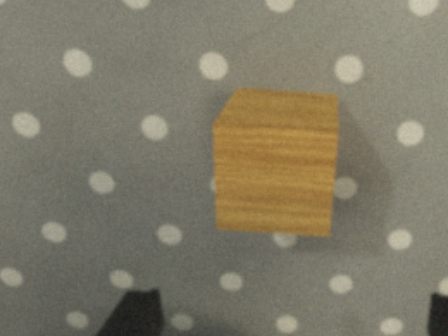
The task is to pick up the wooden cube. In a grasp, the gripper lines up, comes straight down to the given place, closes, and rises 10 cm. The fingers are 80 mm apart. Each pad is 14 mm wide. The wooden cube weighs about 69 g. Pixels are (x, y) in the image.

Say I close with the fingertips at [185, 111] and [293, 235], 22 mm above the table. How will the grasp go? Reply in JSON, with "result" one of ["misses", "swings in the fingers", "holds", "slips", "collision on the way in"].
{"result": "slips"}
